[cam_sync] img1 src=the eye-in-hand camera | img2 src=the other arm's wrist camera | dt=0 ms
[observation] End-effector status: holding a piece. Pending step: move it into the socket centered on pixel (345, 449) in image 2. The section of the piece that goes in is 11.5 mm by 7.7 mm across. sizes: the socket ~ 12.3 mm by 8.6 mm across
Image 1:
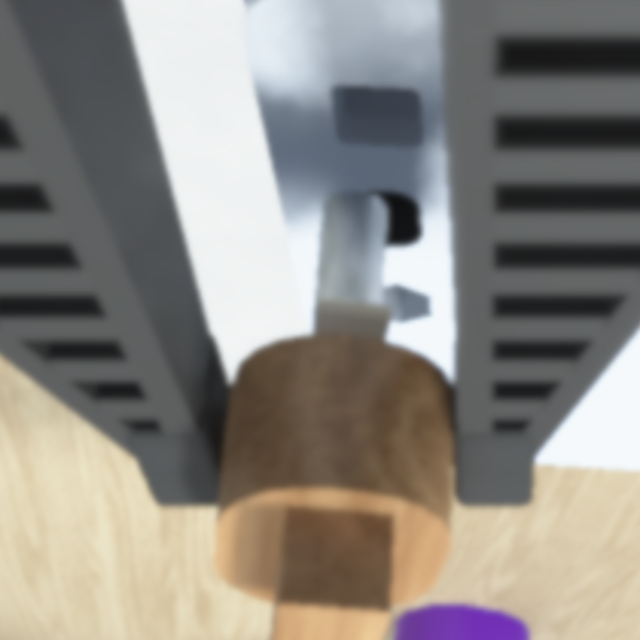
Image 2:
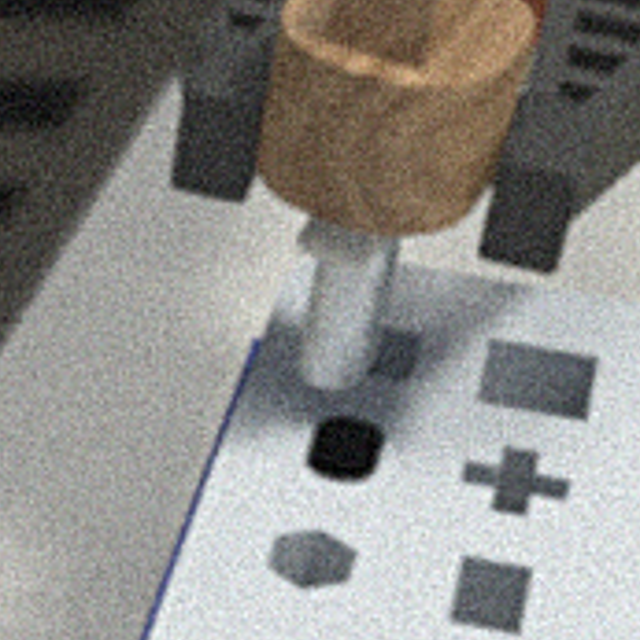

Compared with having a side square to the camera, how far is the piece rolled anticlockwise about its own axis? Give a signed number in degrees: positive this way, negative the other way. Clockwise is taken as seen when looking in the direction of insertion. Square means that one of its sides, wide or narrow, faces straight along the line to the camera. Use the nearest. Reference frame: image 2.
-15
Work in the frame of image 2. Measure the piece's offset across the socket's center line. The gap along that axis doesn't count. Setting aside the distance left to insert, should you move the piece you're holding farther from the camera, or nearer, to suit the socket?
Nearer
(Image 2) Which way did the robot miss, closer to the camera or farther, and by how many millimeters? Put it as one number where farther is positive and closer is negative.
+8.2 mm
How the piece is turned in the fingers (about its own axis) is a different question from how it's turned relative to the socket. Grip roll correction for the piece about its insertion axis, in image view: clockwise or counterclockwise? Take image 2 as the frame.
counterclockwise
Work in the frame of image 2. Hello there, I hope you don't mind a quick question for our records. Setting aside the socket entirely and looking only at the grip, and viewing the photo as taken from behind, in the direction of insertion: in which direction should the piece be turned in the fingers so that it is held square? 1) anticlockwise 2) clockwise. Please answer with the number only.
1
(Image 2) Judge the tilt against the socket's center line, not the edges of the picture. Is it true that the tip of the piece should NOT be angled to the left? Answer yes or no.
yes
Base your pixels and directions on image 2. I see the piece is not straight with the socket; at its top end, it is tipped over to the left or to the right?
It is tipped to the right.
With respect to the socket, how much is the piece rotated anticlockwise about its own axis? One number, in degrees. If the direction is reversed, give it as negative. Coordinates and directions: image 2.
-11
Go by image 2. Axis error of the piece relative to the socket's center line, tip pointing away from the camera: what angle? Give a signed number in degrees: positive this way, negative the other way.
-3
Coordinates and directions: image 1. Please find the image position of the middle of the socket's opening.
(389, 220)
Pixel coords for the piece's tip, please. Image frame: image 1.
(353, 220)
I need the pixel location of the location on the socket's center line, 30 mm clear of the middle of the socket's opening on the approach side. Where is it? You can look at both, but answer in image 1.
(362, 428)
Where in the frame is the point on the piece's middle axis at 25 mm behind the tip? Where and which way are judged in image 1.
(341, 396)
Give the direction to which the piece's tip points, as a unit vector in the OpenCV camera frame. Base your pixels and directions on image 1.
[0.00, -0.86, 0.51]
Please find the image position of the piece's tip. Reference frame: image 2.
(335, 362)
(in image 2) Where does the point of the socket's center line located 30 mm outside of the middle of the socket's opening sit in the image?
(372, 233)
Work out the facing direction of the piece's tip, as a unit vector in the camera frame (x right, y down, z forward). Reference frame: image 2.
[-0.08, 0.78, 0.63]
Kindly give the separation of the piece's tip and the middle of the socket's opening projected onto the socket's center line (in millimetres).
6.1
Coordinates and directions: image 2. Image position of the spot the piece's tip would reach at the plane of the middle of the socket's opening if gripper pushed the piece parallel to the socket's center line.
(330, 403)
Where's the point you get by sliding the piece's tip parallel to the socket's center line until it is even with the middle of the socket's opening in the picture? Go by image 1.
(358, 180)
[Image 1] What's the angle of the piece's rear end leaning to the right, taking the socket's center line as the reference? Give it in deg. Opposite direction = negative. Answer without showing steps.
4
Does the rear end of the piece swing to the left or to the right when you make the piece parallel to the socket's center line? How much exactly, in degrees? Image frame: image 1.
4 degrees left
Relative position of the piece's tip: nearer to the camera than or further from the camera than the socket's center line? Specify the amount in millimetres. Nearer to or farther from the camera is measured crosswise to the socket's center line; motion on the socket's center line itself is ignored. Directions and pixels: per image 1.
7.2 mm nearer
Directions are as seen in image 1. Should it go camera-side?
No.
